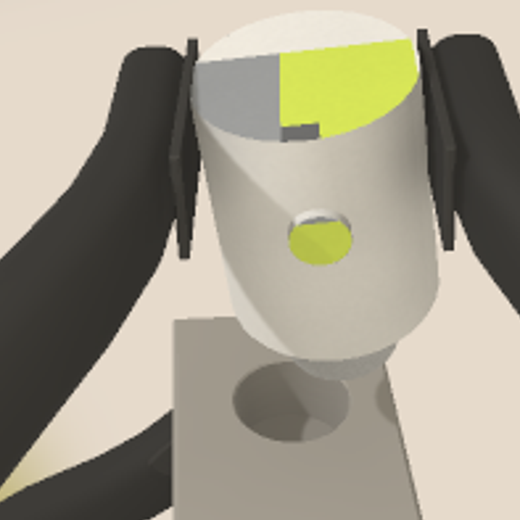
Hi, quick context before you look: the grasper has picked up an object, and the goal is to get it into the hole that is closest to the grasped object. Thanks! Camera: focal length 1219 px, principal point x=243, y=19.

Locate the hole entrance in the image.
x=292, y=398

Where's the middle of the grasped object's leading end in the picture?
x=342, y=339

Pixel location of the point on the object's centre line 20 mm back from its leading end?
x=323, y=212

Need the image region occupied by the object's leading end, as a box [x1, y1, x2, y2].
[289, 300, 396, 380]

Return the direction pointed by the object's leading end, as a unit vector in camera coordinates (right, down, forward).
[0.15, 0.85, 0.51]

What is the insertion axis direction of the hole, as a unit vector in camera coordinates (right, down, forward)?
[0.02, 0.91, 0.42]

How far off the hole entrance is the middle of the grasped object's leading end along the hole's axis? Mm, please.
11.9 mm

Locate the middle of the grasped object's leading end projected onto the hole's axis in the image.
x=291, y=323

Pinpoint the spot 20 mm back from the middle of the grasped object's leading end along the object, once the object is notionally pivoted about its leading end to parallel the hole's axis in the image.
x=344, y=200

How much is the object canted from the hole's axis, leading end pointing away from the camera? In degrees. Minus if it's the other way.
7

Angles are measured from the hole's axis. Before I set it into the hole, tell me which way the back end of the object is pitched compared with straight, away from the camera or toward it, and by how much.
Toward the camera by 7°

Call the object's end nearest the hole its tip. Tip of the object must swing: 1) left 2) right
1

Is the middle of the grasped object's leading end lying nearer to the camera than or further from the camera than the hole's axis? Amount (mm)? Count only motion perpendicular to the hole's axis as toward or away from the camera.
2.7 mm nearer

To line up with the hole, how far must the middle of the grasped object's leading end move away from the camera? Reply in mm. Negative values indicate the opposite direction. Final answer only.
2.7

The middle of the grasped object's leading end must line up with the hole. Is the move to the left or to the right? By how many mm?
6.2 mm left
